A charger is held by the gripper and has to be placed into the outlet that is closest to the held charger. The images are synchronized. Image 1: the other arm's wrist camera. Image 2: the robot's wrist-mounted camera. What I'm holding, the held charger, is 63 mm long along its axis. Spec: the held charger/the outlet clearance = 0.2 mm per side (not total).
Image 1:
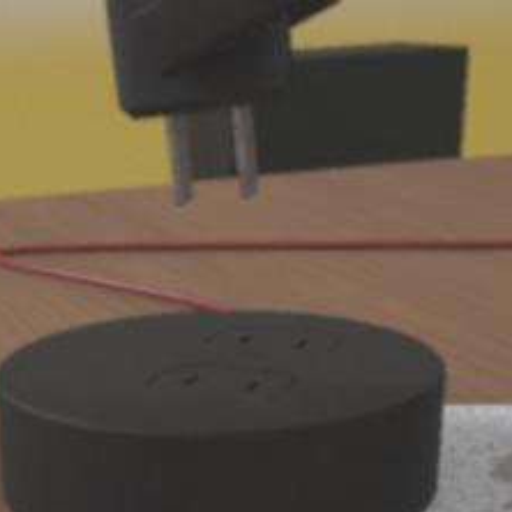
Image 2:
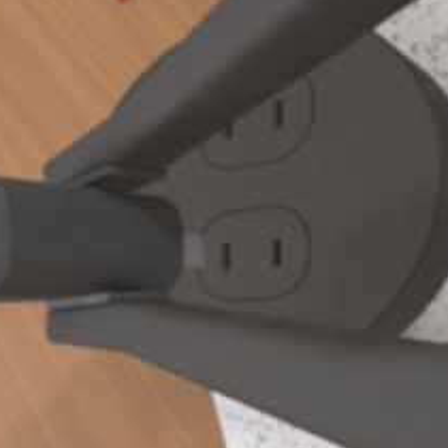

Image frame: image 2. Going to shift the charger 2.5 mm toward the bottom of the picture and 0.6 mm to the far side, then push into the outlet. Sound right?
Not yet. That move goes the wrong way. Swing the charger's tail end 3° toward the top of the picture and 6° to the near side, pivoting on its tip. Move the charger 2.5 mm toward the top of the picture and 0.6 mm to the far side. Then guide it straight in.
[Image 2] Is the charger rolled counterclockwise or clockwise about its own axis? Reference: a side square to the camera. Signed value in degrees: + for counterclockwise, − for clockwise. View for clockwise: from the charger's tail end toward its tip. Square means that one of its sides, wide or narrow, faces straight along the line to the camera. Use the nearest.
9
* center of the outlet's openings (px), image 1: [221, 381]
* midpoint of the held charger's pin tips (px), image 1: [217, 199]
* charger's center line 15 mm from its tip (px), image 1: [207, 115]
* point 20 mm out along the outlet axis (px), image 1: [221, 280]
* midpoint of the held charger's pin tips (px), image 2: [175, 255]
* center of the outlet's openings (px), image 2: [250, 254]
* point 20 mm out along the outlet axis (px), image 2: [210, 248]
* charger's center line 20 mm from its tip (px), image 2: [112, 251]
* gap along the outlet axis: 35.4 mm
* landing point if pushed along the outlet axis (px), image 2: [250, 265]
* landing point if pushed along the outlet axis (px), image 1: [217, 385]
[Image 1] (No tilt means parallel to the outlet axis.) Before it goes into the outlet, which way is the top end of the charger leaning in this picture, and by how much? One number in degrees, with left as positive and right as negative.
6°
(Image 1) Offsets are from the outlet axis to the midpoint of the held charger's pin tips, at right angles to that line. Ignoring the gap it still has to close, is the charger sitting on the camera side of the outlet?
Yes
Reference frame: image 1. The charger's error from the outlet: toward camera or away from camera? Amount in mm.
Toward camera, 2.5 mm.
